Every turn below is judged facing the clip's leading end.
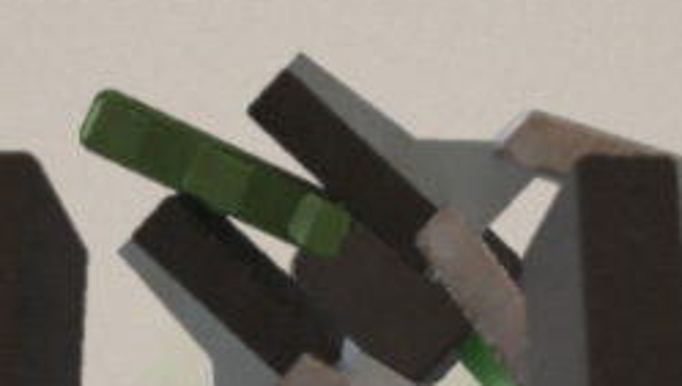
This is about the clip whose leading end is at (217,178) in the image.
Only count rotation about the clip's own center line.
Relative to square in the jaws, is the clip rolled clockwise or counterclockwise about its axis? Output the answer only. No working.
Counterclockwise
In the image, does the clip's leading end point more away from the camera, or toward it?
Toward
